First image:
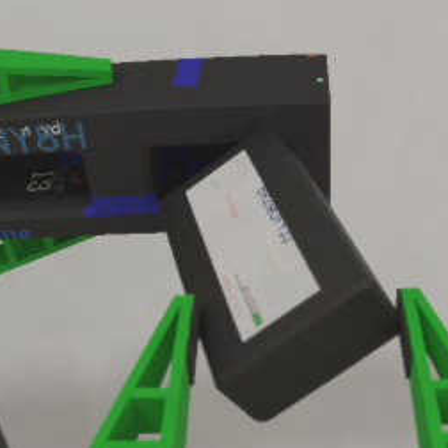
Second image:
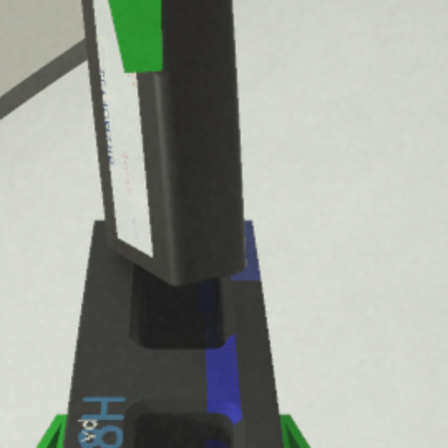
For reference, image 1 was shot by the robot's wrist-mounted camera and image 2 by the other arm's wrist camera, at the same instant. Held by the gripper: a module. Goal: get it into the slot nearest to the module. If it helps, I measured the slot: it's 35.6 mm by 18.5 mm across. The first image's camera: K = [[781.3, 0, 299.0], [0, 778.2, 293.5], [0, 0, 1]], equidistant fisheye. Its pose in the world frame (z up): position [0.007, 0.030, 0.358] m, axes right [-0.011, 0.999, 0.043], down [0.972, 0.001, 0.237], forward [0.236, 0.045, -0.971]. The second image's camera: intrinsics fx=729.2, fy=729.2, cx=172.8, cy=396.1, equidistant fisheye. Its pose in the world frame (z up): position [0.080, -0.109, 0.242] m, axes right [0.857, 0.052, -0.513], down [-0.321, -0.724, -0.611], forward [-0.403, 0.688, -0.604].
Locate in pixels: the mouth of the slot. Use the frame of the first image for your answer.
(219, 178)
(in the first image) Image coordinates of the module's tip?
(230, 184)
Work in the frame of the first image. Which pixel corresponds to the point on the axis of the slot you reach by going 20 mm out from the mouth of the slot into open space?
(214, 228)
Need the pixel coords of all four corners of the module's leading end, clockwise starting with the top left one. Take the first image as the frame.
(159, 203), (268, 124), (300, 167), (195, 241)
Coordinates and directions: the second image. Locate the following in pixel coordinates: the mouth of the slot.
(182, 287)
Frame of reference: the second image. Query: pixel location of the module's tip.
(173, 259)
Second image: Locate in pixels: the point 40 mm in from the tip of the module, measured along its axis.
(158, 78)
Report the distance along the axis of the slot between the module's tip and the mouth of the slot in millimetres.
5 mm
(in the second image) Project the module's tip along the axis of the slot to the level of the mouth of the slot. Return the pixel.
(173, 278)
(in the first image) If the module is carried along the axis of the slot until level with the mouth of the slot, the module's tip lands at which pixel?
(231, 172)
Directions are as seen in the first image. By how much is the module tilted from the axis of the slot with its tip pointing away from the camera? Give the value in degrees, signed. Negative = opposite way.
7.3
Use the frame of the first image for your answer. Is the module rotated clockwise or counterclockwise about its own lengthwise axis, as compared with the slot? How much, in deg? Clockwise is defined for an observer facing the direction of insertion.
Counterclockwise, 29.0 degrees
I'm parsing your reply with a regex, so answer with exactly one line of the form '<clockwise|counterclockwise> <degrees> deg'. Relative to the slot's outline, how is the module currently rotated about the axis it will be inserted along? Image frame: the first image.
counterclockwise 29.0 deg
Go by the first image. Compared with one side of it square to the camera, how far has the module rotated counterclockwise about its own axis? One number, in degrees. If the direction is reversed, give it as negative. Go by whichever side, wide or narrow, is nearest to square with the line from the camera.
12.5
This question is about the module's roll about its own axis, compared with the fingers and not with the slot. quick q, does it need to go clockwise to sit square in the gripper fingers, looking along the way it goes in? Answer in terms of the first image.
yes
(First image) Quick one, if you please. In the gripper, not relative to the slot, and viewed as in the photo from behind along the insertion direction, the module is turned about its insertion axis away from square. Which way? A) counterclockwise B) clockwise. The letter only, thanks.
A
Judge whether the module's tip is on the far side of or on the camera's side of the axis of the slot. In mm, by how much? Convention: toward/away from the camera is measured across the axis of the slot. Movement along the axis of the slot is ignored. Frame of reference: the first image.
Camera's side, 2 mm
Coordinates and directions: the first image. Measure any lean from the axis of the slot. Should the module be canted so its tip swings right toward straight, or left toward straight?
Right
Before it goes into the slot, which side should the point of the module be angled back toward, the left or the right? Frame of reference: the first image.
It should be angled back toward the right.
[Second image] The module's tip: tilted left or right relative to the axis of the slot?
Right
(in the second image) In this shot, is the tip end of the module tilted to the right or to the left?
It's tilted to the right.
